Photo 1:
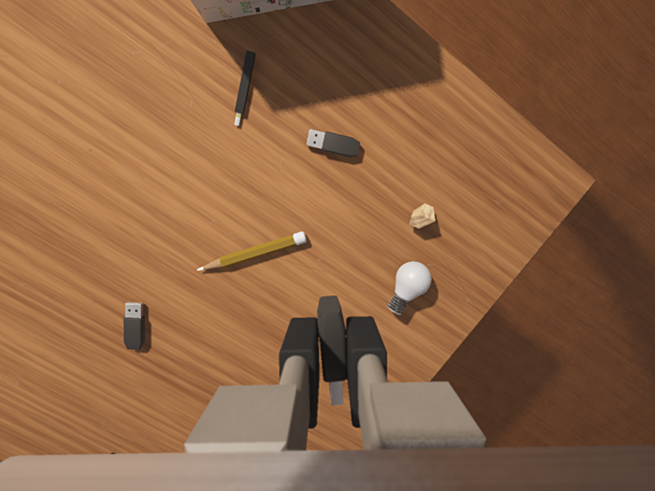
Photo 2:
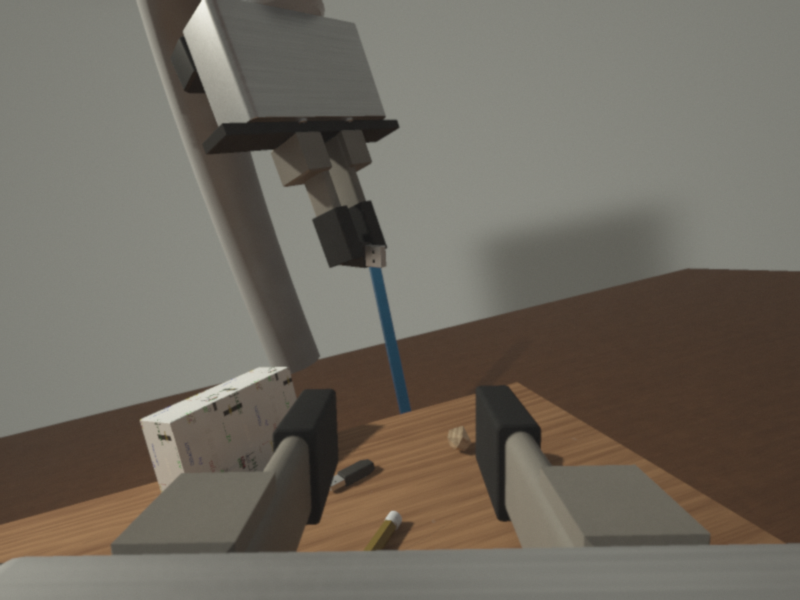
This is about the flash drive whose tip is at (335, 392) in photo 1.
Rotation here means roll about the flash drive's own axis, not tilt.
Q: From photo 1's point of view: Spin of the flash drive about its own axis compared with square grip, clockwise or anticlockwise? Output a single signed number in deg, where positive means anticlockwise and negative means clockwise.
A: 5

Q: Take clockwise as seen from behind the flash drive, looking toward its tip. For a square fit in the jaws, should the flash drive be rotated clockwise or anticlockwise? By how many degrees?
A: clockwise, 5°
